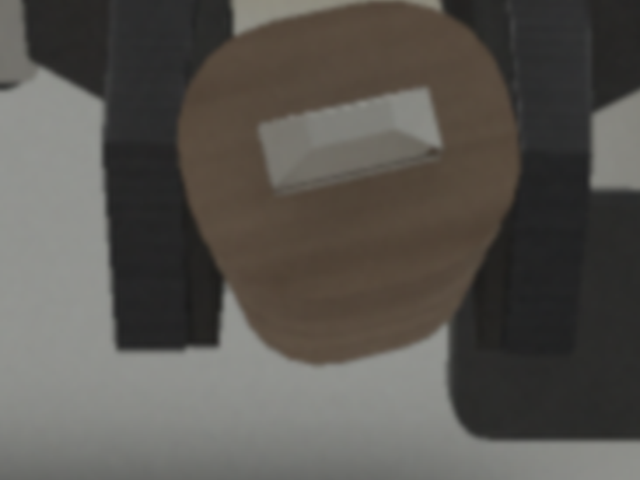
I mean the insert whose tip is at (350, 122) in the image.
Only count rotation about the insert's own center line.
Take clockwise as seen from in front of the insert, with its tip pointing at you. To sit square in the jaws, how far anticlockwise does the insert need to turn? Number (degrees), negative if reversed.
-14
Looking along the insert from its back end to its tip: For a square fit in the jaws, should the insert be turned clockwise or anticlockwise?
Anticlockwise
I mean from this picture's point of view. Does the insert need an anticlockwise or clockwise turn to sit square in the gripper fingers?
Clockwise
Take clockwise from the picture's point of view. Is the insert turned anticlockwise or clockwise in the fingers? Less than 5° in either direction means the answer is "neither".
Anticlockwise
